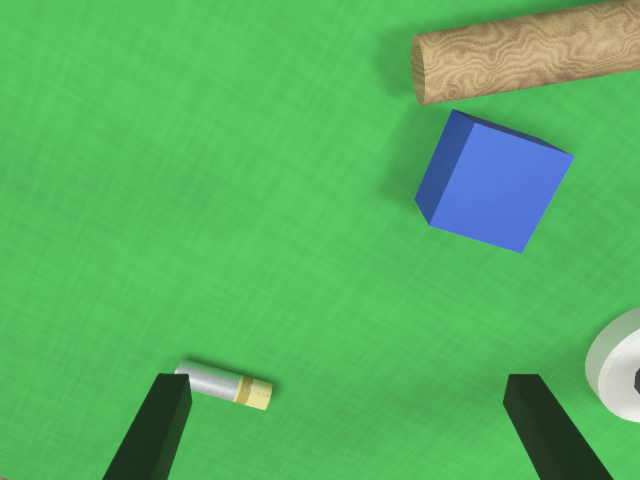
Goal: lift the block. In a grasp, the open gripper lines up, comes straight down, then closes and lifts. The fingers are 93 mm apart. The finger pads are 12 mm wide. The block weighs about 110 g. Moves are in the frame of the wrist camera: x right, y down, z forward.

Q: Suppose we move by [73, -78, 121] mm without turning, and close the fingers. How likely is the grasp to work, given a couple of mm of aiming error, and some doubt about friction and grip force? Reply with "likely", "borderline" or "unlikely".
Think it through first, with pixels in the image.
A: Open fingertips: [383, 177] and [551, 178]
Their height above the table: 15 mm
Way in: clear.
The fingers overlap it by 26 mm from their tips.
Width at the pads: 57 mm
Once gripped, the pads press on it about 15° from head-on.
Weight: about 110 g
Center of mass: [486, 180], 1 mm horizontally from the middle of where it's gripped
The pads can hold that.
Answer: likely

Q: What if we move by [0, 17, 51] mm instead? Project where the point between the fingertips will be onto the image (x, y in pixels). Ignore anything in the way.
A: [341, 392]

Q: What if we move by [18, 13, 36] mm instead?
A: [390, 393]

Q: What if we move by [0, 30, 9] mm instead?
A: [346, 475]

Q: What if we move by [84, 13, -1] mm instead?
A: [636, 434]
